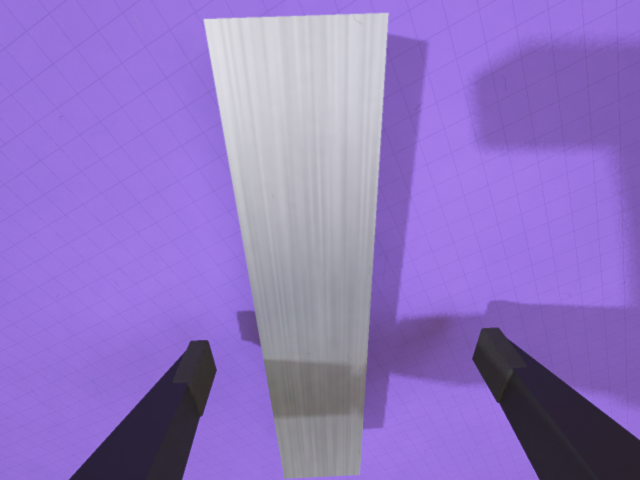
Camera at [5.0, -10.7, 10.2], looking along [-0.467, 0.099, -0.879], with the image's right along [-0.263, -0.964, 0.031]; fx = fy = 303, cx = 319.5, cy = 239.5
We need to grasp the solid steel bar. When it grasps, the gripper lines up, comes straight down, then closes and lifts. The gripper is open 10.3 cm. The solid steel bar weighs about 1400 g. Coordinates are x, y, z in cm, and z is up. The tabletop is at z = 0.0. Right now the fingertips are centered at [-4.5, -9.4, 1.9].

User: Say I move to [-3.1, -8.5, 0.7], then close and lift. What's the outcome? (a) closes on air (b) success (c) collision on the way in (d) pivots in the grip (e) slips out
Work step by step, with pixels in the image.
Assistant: Open fingertips: [186, 313] and [439, 303]
Their height above the table: 0.7 cm
Way in: clear.
The fingers overlap it by 1.8 cm from their tips.
Width at the pads: 3.7 cm
Once gripped, the pads press on it head-on.
Weight: about 1400 g
Center of mass: [314, 317], 0.1 cm horizontally from the middle of where it's gripped
The pads can hold that.
Answer: b
